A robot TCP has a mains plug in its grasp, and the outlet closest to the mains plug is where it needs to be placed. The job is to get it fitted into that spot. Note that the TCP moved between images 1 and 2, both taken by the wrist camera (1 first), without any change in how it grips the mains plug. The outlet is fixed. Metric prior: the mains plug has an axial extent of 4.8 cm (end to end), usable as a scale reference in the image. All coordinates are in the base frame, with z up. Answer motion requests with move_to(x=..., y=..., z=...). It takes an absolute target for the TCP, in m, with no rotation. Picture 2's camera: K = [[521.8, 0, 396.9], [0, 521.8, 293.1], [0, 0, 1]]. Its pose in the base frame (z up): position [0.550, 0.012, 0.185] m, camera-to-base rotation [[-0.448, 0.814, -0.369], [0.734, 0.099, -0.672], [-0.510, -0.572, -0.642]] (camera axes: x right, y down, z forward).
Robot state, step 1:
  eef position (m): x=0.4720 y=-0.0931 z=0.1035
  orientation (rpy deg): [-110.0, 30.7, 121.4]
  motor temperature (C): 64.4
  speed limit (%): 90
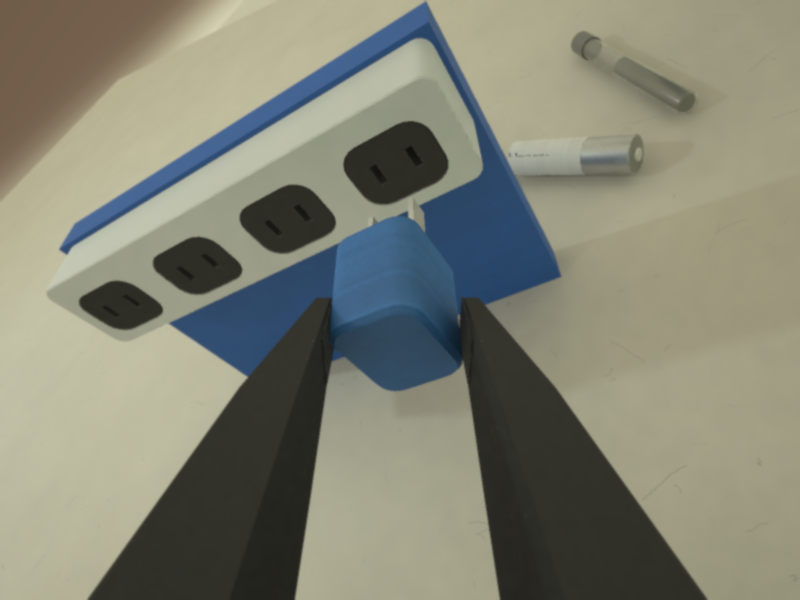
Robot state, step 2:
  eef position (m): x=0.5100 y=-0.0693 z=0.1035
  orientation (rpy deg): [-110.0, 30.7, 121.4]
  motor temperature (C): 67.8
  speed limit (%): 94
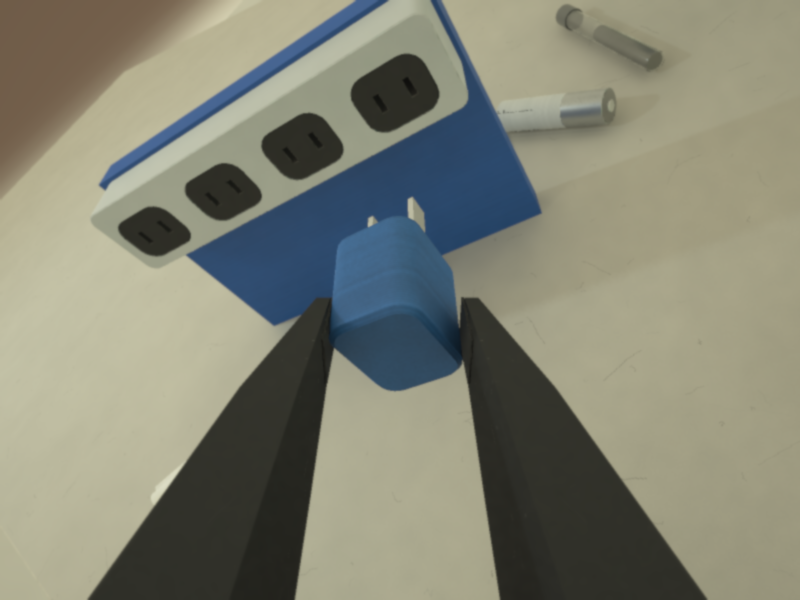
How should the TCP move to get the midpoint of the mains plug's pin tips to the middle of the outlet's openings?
move_to(x=0.4518, y=-0.1058, z=0.1030)
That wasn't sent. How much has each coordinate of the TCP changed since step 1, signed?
x=0.0380 y=0.0238 z=0.0000
